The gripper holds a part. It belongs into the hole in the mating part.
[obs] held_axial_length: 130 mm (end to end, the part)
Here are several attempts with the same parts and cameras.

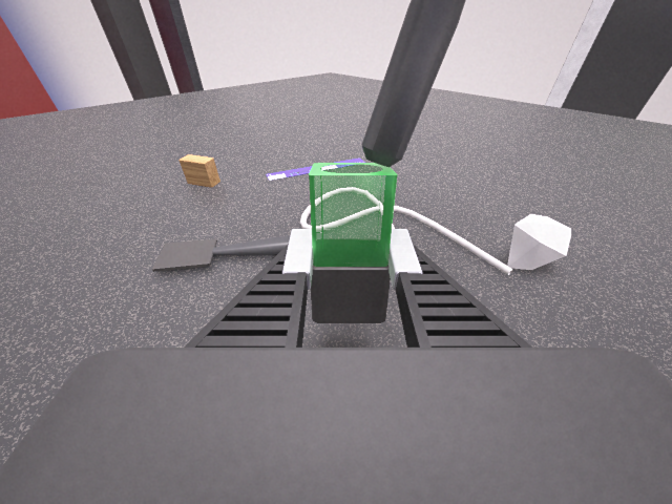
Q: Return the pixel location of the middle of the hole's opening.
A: (351, 168)

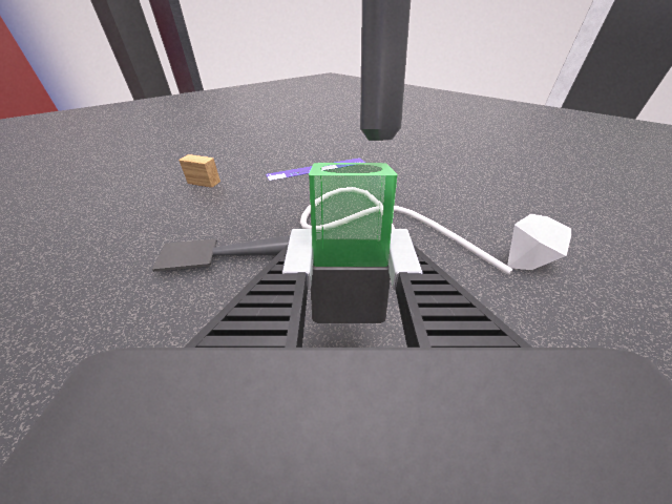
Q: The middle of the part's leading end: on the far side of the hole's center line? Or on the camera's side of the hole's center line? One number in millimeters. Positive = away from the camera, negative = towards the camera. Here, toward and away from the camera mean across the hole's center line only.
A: 6.6
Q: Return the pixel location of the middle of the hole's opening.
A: (351, 168)

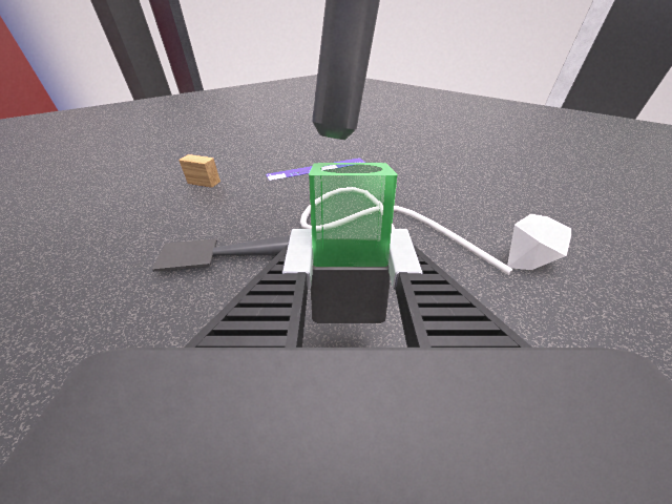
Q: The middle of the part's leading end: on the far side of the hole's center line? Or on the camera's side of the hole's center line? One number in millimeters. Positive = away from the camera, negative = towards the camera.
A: -0.4
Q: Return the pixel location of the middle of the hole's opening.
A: (351, 168)

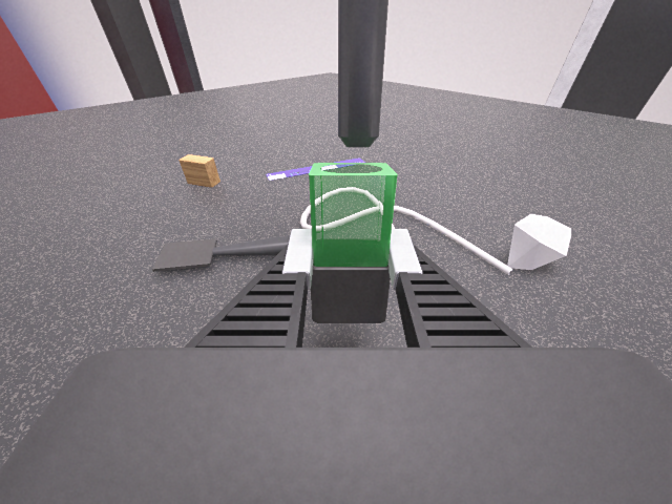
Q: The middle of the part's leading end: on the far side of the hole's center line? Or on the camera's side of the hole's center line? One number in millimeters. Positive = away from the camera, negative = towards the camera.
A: 9.0
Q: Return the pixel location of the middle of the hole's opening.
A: (351, 168)

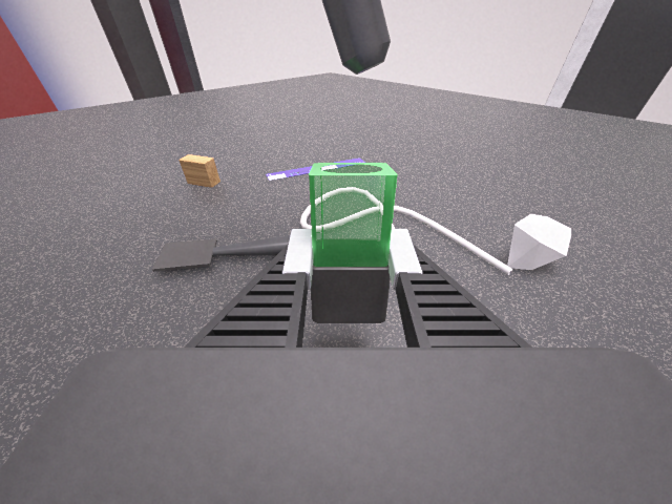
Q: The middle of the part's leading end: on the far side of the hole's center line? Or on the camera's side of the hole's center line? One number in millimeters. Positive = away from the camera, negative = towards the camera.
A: -1.4
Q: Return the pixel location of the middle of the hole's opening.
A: (351, 168)

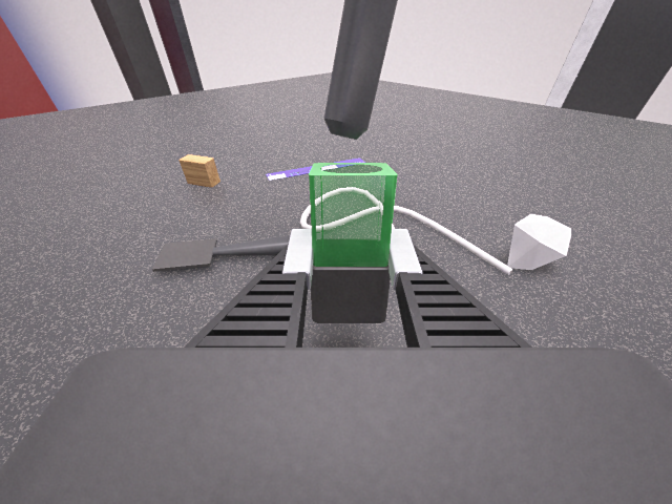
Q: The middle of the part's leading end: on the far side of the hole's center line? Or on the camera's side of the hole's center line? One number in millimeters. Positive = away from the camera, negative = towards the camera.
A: -3.8
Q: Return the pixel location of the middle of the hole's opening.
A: (351, 168)

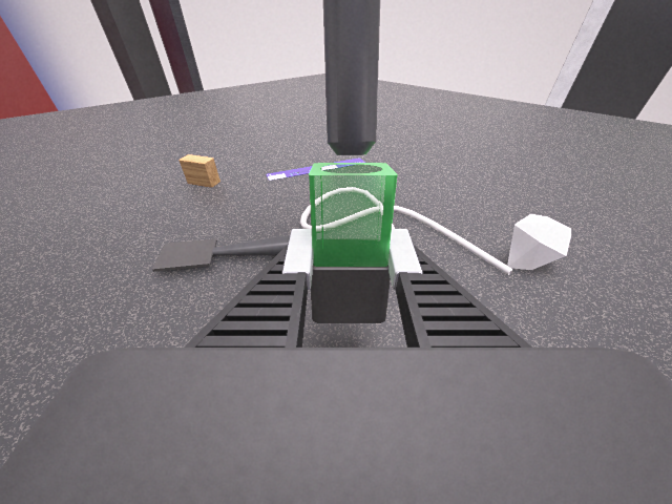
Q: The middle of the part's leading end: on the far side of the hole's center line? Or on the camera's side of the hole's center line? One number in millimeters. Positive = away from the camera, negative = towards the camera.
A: -11.6
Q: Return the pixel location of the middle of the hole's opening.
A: (351, 168)

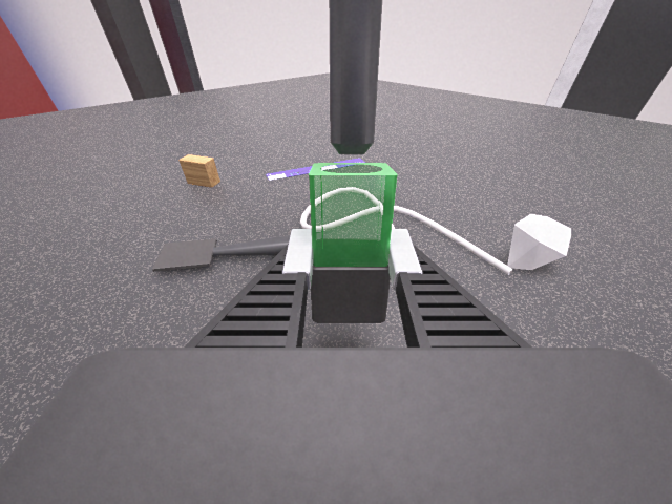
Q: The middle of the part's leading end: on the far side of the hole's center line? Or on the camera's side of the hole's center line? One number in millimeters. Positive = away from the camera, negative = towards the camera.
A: 0.0
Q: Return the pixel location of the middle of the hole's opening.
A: (351, 168)
